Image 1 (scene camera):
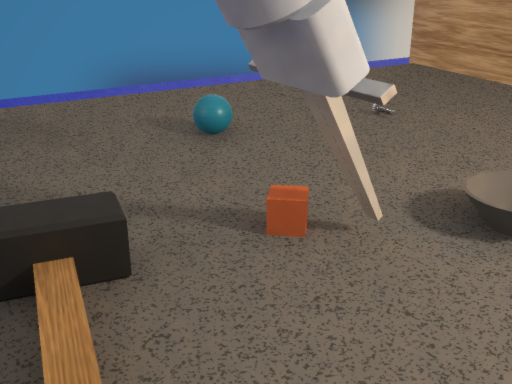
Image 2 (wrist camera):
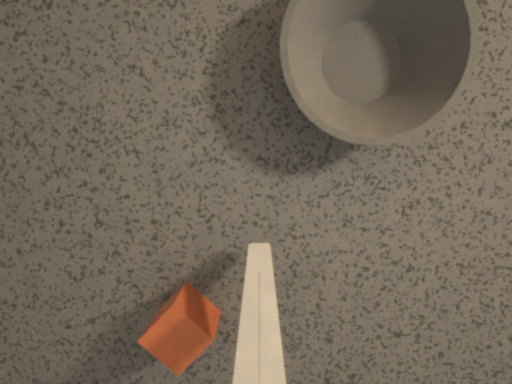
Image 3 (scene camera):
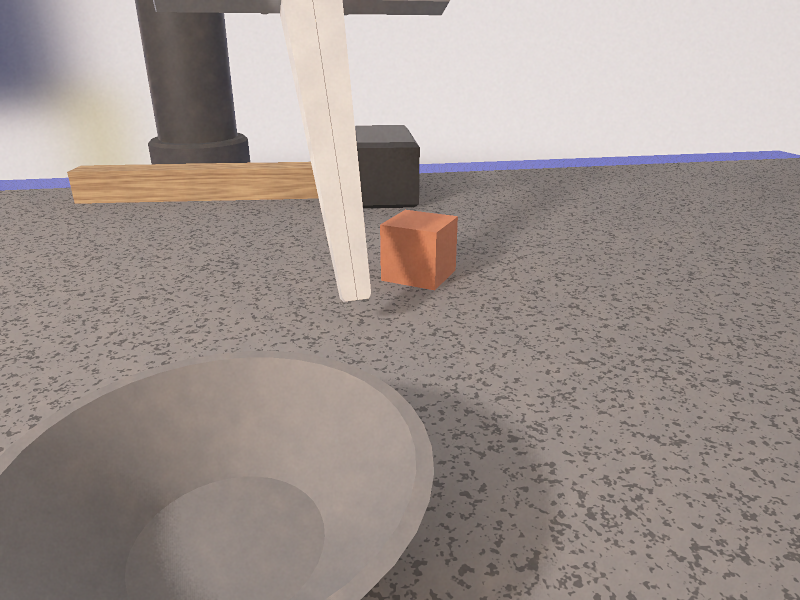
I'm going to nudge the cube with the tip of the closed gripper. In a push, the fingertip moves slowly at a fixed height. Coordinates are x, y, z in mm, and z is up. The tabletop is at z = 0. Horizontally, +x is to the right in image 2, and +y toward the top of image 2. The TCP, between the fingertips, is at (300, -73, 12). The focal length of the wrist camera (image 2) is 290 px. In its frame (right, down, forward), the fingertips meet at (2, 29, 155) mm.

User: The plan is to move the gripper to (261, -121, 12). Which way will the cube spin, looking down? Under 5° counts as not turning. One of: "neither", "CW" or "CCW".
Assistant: CW

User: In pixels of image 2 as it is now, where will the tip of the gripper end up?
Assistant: (189, 328)

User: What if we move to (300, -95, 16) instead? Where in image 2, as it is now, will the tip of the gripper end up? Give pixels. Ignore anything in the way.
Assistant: (259, 286)

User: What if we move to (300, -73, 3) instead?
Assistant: (259, 240)

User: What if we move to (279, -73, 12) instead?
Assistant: (220, 245)

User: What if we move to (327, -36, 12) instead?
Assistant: (311, 176)
